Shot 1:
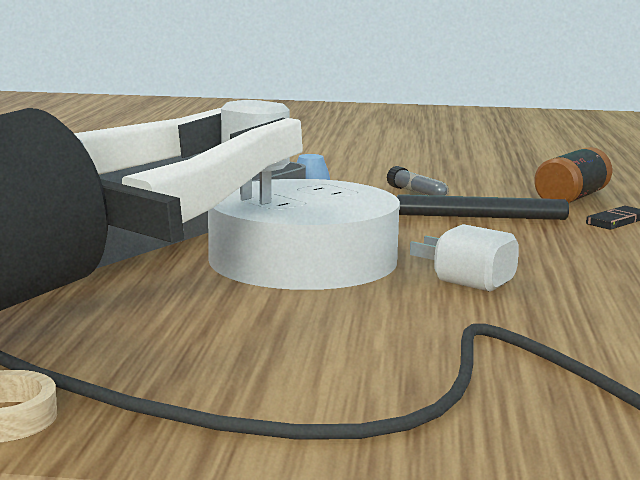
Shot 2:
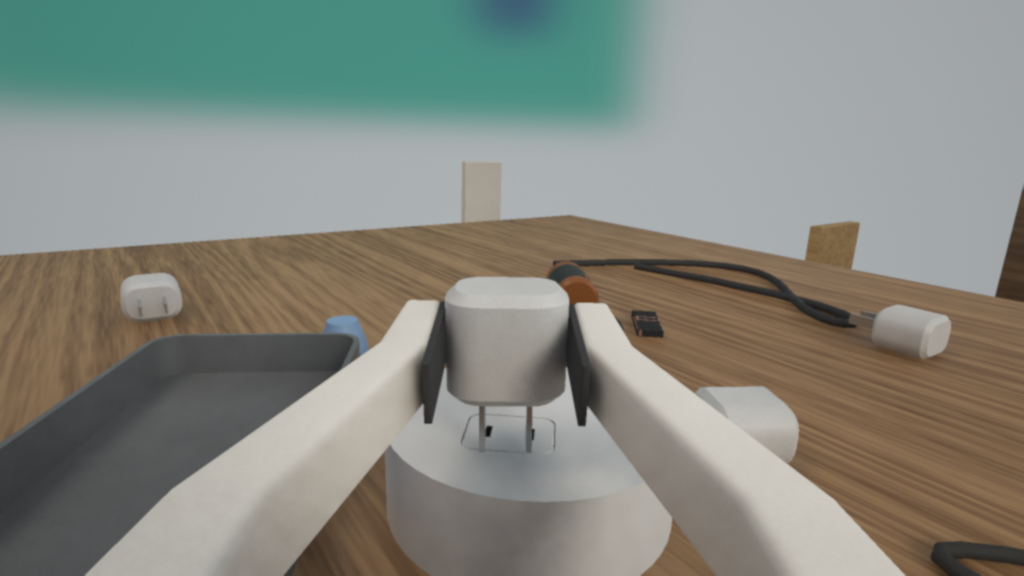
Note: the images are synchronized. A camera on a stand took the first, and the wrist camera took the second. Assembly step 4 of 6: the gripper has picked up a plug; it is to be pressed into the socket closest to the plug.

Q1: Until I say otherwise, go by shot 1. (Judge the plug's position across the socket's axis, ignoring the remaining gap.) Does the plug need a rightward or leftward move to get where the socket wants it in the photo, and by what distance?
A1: Rightward, 8.8 mm
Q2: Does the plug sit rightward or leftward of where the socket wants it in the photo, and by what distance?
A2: Leftward, 8.8 mm
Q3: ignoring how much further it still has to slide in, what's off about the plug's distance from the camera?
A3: it's too close
